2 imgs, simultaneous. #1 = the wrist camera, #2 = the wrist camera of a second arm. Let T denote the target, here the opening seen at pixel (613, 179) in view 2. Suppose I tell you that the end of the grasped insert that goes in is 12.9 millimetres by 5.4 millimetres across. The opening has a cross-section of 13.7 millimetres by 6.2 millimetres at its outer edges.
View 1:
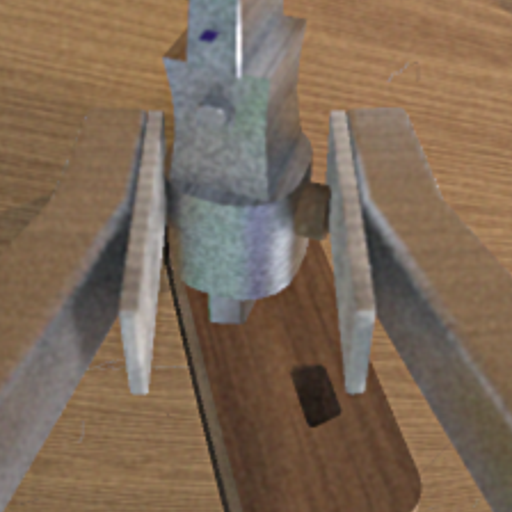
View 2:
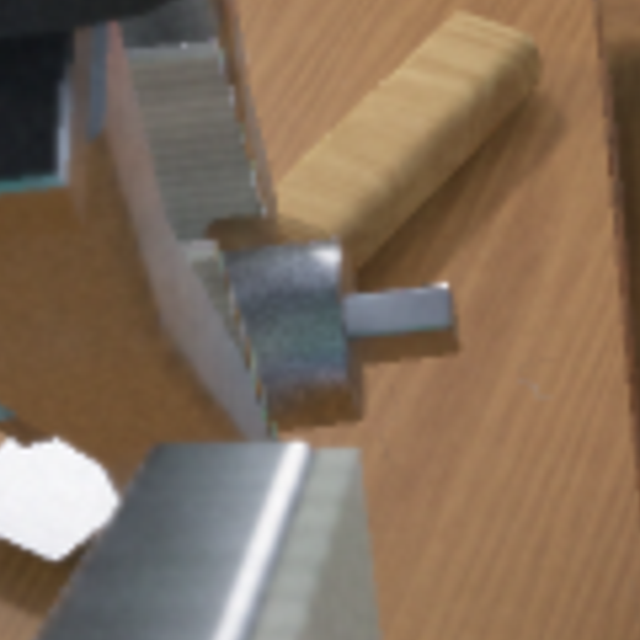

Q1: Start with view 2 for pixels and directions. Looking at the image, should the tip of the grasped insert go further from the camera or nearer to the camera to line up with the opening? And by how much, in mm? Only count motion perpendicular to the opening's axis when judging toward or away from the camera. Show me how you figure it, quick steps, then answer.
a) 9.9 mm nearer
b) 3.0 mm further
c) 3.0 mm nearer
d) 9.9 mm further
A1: View 2: tip at [454, 317], opening at [613, 179]
View 1: tip at [239, 298], opening at [315, 392]
Let g be the gap along the axis, d the offset away from view 2's camera, and s the offset downward in view 2
s ≈ 12.9 mm
In view 2 it looks 18.7 mm out along the axis: 1.0 g + 0.03 d = 18.7
In view 1 it looks 14.1 mm out along the axis: 0.59 g + 0.71 d + 0.4 s = 14.1
Solving: g = 18.8 mm, d = -3.0 mm
Answer: b
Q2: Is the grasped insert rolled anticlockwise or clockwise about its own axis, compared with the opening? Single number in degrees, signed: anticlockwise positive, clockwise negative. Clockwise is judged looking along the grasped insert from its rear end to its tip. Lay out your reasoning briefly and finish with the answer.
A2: Across its tip, its midline runs from [452, 294] to [456, 340]
Matched to the opening, that would run from [453, 301] to [455, 334]
So it's rolled about 33° clockwise
Answer: -33
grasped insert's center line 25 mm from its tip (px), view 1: [238, 176]
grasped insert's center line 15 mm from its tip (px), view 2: [314, 334]
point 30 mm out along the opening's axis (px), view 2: [339, 212]
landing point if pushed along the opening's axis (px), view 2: [627, 295]
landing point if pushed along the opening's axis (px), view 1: [242, 370]
